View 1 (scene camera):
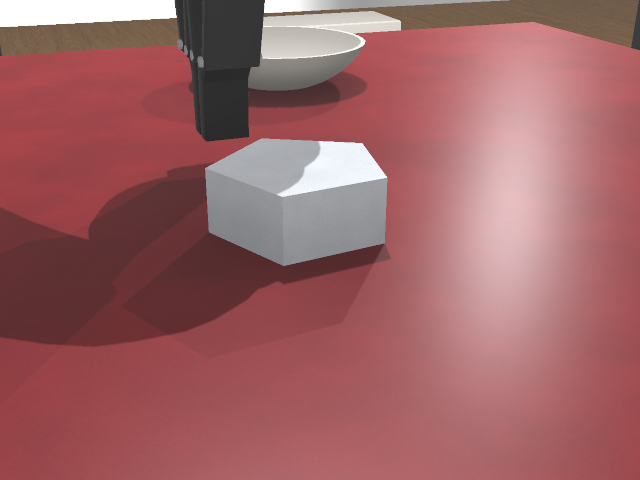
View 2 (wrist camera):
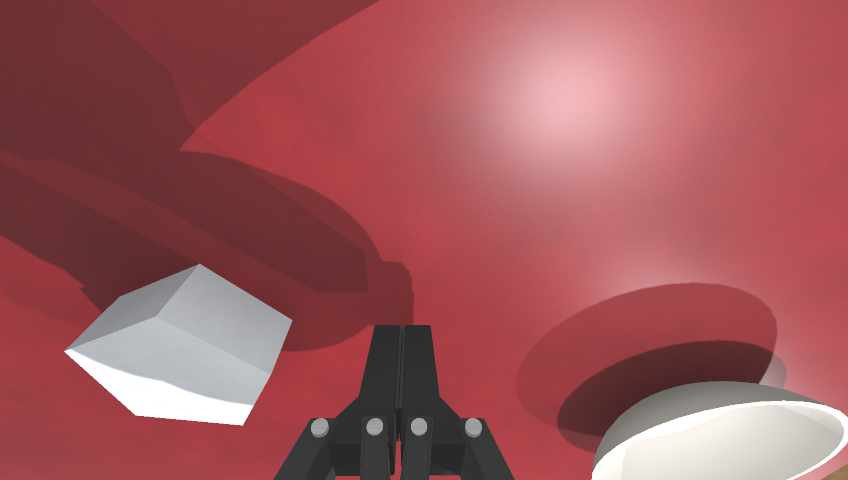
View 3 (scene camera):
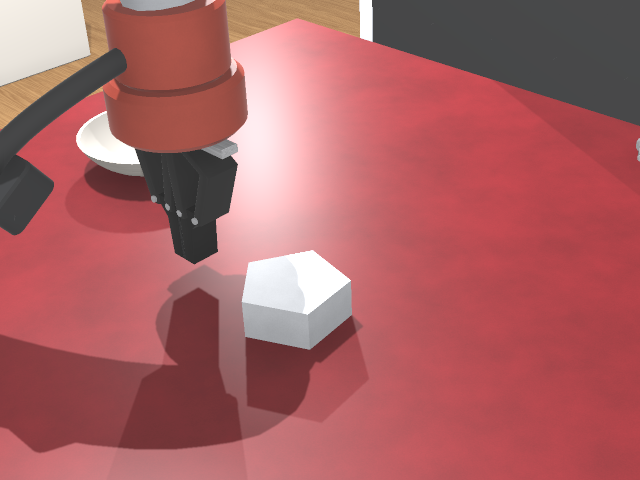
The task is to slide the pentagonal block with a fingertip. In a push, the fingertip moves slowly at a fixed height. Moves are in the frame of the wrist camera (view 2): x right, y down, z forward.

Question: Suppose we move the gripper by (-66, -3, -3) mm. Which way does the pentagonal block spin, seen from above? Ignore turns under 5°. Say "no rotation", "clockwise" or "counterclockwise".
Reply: counterclockwise

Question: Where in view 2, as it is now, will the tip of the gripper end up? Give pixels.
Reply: (228, 336)

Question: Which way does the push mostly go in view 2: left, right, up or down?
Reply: left

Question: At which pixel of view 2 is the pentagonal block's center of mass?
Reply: (196, 351)
